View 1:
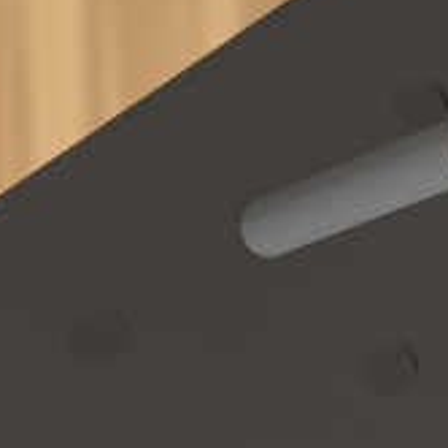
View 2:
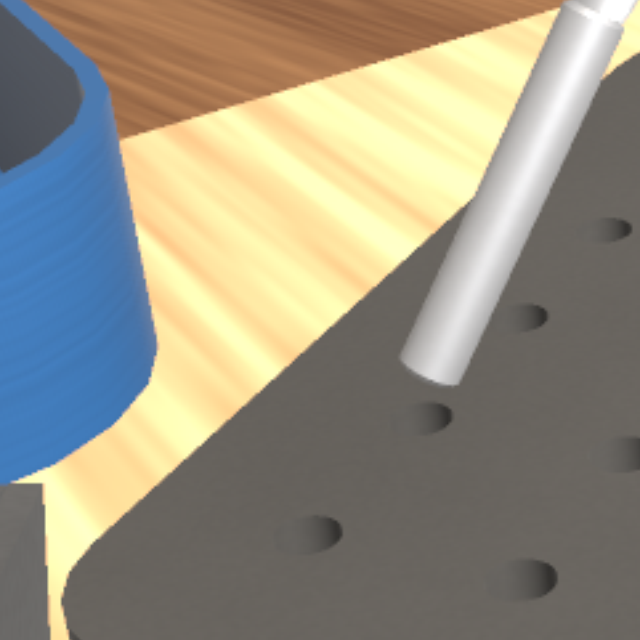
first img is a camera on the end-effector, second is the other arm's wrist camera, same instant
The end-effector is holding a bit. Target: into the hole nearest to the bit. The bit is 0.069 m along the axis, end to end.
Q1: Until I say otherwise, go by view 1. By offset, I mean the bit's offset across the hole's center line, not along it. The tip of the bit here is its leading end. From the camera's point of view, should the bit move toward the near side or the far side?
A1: Toward the far side.
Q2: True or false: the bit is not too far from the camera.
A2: True
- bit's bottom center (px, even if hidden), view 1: [263, 229]
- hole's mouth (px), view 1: [264, 215]
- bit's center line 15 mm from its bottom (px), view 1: [363, 189]
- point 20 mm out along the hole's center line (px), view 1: [262, 141]
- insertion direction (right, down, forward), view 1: [-0.21, 0.32, 0.92]
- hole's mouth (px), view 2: [420, 418]
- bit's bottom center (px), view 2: [426, 375]
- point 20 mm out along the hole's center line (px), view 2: [390, 191]
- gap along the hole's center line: 5.4 mm
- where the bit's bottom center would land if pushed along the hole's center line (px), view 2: [434, 434]
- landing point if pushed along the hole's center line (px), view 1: [263, 247]
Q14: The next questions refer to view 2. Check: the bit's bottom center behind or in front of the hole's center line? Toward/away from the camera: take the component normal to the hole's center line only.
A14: in front
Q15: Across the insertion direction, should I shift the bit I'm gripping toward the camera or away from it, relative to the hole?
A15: I should shift it away from the camera.
